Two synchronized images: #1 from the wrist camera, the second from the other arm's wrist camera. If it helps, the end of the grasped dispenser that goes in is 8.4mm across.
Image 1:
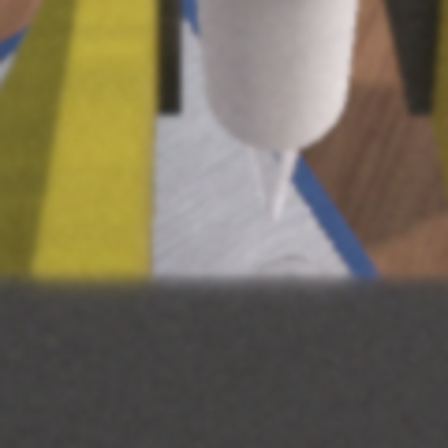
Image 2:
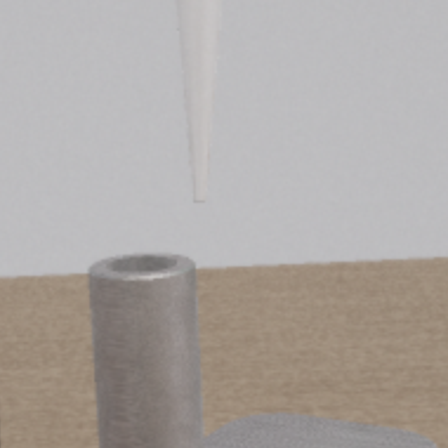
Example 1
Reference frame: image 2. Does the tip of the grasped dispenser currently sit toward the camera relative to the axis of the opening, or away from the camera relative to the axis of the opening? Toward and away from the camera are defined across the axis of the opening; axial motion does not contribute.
Away
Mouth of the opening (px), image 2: (141, 264)
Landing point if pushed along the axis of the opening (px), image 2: (201, 250)
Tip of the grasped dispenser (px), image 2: (199, 200)
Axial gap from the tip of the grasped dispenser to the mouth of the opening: 7 mm
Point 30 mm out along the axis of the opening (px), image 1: (306, 255)
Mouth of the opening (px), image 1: (292, 315)
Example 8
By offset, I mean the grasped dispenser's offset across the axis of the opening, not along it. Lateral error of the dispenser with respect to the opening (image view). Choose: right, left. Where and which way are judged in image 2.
Right
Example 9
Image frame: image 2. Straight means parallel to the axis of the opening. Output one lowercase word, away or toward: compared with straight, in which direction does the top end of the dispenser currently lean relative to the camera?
away
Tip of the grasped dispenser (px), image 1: (272, 215)
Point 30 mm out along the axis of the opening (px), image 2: (128, 31)
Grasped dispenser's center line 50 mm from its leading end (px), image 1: (275, 44)
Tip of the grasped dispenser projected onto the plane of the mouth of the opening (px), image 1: (270, 230)
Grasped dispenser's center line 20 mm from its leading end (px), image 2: (199, 49)
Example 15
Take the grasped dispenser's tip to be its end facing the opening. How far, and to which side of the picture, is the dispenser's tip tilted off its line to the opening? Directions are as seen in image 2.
3° to the left
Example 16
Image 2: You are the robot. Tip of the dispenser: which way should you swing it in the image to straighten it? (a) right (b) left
a
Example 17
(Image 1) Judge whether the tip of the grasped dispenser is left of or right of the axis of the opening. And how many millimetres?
Left, 2 mm
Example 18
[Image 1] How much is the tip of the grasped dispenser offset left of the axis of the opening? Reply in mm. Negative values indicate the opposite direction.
2
